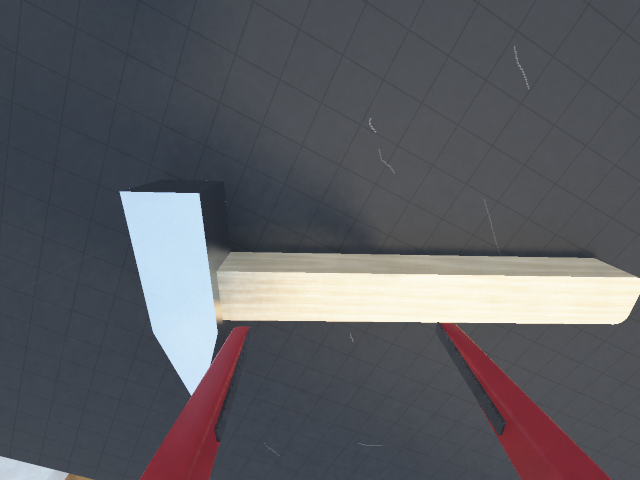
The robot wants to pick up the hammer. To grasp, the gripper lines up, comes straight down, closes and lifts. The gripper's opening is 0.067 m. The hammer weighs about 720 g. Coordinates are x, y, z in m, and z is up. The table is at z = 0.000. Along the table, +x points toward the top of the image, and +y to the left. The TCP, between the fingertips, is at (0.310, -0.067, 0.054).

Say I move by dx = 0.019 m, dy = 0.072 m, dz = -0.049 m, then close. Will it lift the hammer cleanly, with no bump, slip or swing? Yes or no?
Yes

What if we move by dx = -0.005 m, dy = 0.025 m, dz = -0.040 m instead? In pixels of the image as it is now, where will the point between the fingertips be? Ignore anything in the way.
(287, 284)

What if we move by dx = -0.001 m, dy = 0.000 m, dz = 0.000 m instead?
(344, 329)
